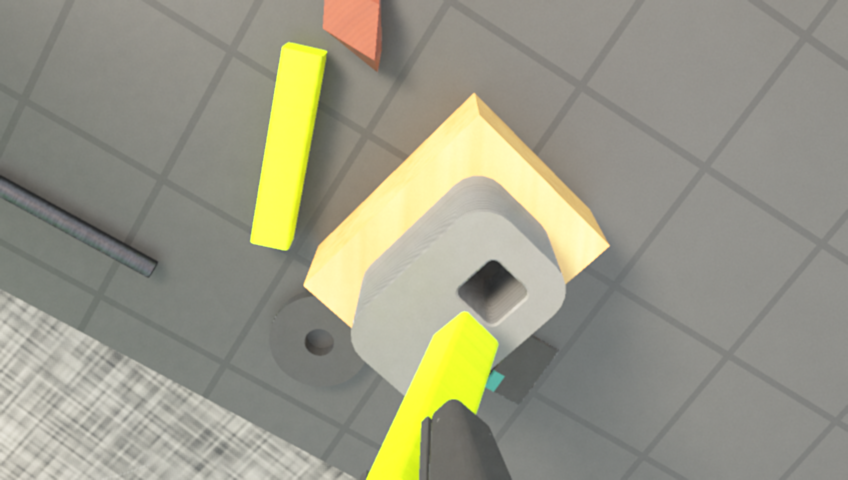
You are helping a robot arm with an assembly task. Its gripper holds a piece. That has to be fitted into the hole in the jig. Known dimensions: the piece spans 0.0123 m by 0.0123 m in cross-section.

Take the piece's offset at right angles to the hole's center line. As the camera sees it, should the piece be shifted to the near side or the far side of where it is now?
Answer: the near side
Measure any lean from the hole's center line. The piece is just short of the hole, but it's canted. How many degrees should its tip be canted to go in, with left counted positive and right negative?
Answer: +13.1°
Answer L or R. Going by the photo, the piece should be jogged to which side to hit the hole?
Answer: R
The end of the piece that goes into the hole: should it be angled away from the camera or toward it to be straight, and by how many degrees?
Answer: Away from the camera, 2.1°
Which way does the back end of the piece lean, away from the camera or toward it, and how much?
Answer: Away from the camera, 2.1 degrees.
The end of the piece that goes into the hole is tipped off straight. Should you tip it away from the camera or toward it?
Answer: away
